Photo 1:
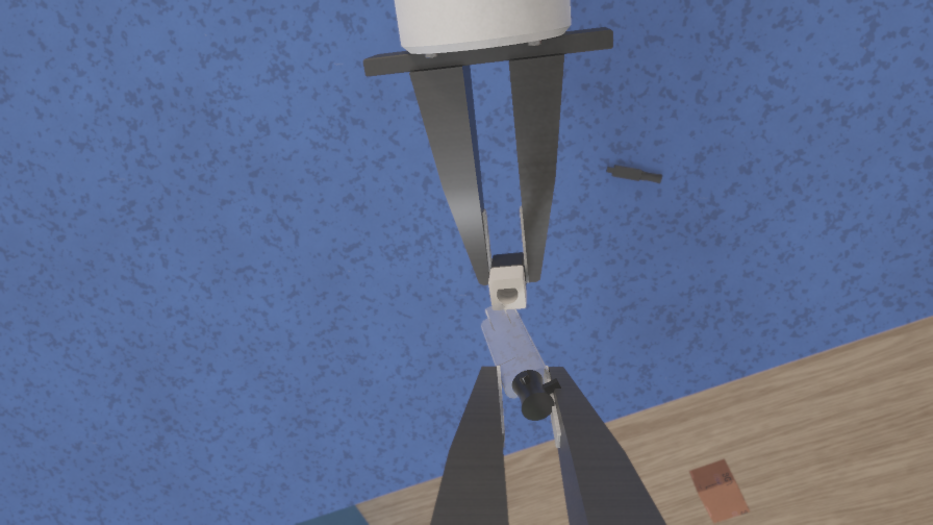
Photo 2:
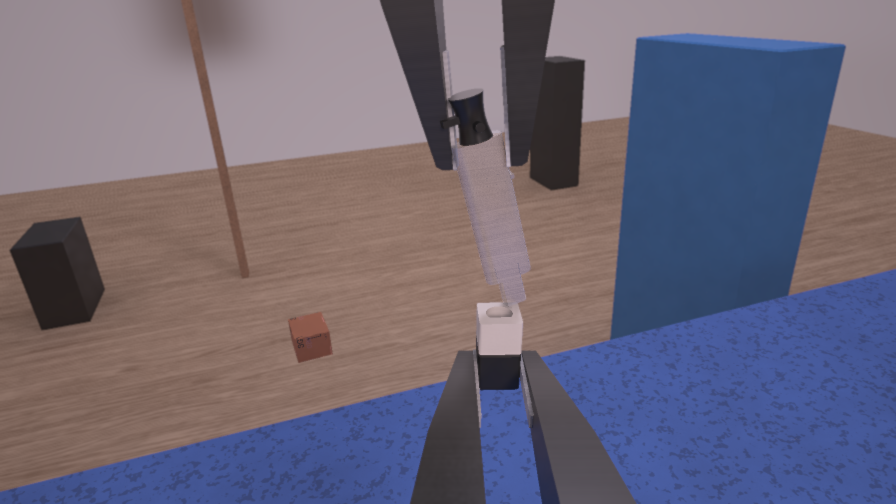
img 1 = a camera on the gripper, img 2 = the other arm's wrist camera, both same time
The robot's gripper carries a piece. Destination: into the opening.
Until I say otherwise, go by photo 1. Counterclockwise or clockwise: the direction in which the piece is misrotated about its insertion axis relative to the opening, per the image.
counterclockwise
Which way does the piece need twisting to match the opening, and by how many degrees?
Clockwise, 16°
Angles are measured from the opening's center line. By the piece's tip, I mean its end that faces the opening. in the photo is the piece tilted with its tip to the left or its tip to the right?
left
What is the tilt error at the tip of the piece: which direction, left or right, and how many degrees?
Left, 13°
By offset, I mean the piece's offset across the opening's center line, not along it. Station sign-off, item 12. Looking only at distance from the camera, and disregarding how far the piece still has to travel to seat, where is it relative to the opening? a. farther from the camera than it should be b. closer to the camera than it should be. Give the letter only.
a
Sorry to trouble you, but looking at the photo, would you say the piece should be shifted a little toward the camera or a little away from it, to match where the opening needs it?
toward
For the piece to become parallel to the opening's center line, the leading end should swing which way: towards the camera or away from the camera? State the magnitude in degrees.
towards, 6 degrees
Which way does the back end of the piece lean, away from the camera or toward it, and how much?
Toward the camera, 6 degrees.
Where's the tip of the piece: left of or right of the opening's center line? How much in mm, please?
left, 4.2 mm
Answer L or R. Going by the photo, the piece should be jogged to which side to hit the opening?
R
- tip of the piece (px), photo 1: (494, 309)
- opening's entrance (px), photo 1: (507, 294)
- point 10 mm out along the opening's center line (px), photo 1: (506, 307)
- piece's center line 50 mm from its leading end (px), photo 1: (524, 375)
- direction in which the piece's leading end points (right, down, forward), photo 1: [-0.14, -0.34, 0.93]
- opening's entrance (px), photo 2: (499, 313)
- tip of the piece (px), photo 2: (514, 300)
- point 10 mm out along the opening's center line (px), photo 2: (500, 284)
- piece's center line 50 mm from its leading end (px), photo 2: (479, 154)
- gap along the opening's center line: 1.3 mm
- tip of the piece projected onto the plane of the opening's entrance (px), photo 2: (514, 304)
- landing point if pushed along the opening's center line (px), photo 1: (495, 308)
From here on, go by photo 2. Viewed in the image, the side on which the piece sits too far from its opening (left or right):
Right
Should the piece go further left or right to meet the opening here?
left
